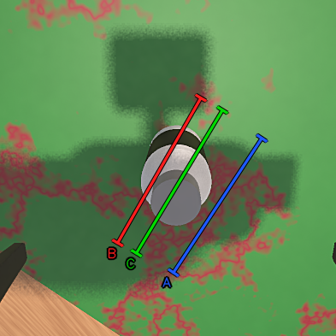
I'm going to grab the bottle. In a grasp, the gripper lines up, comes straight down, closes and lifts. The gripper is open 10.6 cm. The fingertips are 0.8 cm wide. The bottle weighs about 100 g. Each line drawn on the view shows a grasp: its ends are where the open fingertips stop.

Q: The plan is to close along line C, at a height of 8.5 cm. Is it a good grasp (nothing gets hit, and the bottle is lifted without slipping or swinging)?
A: Yes
